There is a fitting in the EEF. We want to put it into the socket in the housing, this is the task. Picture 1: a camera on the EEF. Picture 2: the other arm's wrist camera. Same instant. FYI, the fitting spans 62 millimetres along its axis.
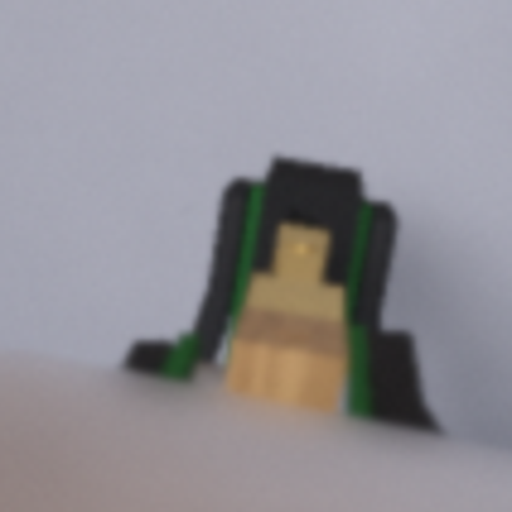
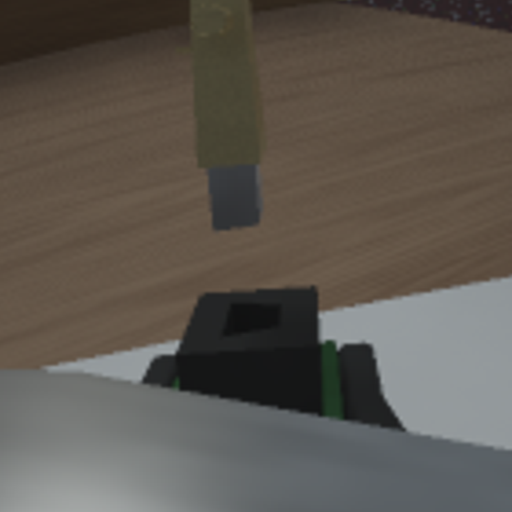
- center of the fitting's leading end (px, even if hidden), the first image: (298, 264)
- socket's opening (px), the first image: (303, 251)
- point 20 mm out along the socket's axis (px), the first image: (299, 280)
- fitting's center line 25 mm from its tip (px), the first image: (292, 310)
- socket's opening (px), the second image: (253, 316)
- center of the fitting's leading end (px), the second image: (240, 220)
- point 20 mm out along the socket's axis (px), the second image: (237, 149)
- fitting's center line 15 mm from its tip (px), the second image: (228, 90)
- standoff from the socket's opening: 1.2 cm
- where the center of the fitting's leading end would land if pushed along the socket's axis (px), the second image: (249, 316)
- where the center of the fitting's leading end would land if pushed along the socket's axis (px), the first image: (300, 248)
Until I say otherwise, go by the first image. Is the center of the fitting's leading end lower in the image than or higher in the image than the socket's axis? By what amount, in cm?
0.0 cm
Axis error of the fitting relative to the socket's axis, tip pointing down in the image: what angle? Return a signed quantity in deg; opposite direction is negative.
0
